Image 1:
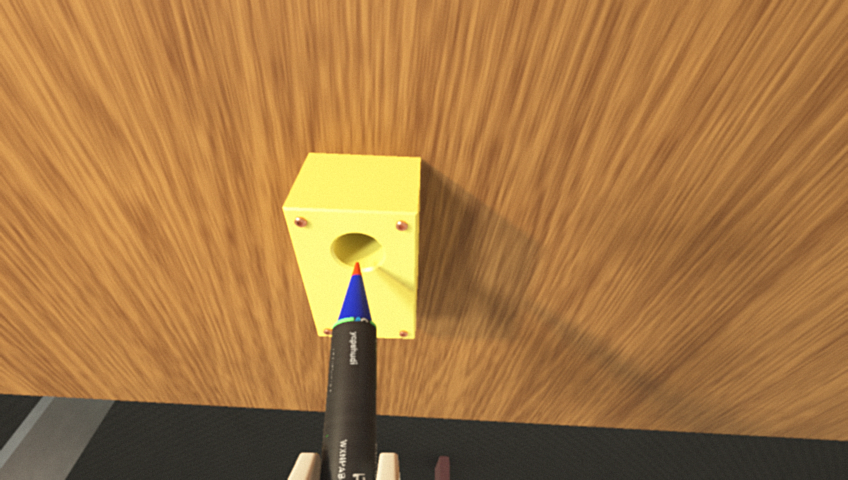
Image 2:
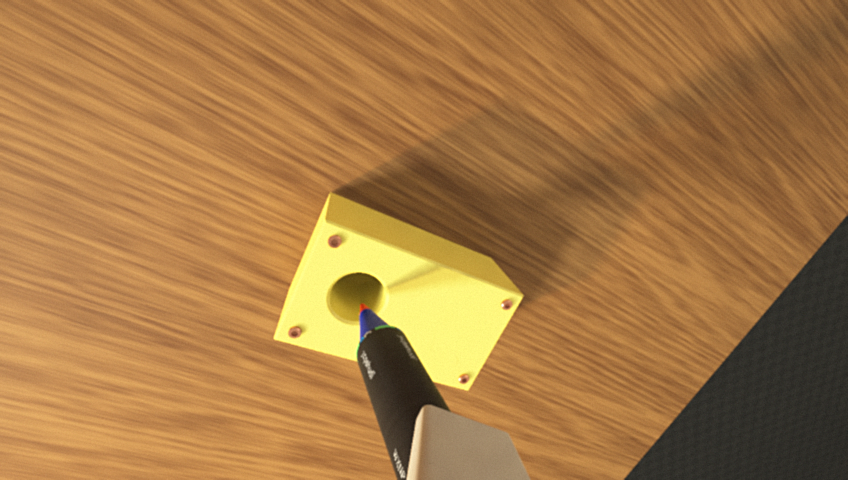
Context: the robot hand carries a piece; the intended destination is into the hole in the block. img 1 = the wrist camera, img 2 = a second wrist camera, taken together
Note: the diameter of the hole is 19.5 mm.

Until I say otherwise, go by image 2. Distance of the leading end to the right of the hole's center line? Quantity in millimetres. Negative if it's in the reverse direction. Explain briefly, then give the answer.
Leading end at (362, 305), hole at (358, 298)
Gap along the axis ≈ 4.0 mm
Pushed straight in, it lands at (361, 299)
Its miss has a component of 3.6 px right
Scale that way ≈ 2.94 px/mm
Offset = 3.6 / 2.94 = 1.2 mm
Answer: 1.2

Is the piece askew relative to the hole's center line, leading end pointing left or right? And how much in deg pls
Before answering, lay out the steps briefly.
Leading end at (362, 305)
50 mm back along its center line: (409, 407)
If it were straight, that would be at (368, 421)
The difference has a component of 41.3 px right
At about 4.6 px/mm, that's 41.3 / 4.6 = 9.0 mm
Its tail end leans asin(9.0 / 50) = 10° that way, so its leading end points left
Answer: 10° left

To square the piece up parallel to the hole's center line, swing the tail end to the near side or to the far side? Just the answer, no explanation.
far side
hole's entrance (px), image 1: (358, 253)
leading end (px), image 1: (357, 263)
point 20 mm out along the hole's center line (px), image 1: (349, 293)
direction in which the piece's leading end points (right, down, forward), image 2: [-0.38, -0.29, 0.88]
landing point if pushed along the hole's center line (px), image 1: (359, 255)

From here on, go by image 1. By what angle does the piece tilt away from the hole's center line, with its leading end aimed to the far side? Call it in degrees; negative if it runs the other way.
-7

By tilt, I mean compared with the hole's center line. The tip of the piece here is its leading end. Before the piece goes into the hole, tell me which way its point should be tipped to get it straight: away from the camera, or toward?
Away
